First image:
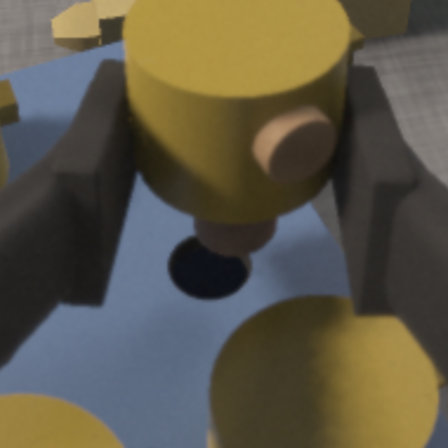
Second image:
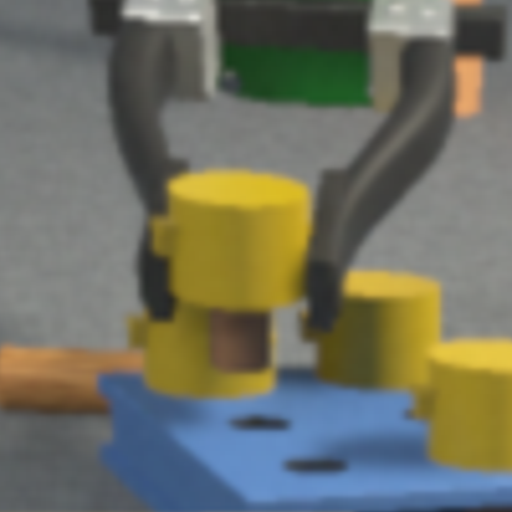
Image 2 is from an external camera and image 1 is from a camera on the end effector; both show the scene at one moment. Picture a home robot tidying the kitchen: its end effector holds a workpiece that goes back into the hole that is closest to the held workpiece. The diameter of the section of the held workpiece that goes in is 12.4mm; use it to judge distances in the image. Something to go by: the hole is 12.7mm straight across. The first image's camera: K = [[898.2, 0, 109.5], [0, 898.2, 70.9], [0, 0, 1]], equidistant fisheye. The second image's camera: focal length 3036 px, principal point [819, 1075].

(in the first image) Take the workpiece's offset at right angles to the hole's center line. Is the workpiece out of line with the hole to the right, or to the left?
right
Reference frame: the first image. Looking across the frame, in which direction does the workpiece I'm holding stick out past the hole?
To the right.
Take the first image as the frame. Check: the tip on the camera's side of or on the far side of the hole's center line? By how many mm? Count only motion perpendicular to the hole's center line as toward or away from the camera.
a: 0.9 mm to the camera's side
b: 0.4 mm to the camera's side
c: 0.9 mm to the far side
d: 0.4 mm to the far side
a
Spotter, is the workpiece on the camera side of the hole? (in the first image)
Yes
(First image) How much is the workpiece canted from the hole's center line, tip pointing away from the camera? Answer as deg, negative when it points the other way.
-4
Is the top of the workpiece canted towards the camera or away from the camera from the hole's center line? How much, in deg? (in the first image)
4° away
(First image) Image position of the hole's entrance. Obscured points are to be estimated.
[209, 265]
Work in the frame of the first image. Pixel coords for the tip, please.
[235, 225]
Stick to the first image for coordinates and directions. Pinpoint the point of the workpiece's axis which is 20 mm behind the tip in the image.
[236, 124]
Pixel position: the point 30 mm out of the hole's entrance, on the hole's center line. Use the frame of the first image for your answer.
[209, 134]
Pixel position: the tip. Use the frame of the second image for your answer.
[241, 366]
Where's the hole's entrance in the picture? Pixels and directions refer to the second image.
[259, 423]
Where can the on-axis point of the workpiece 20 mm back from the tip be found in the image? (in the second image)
[240, 269]
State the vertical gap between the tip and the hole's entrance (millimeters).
11.5
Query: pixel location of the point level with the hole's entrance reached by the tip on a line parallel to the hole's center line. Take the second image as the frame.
[242, 421]
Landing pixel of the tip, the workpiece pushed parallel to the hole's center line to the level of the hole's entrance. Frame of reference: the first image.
[233, 270]
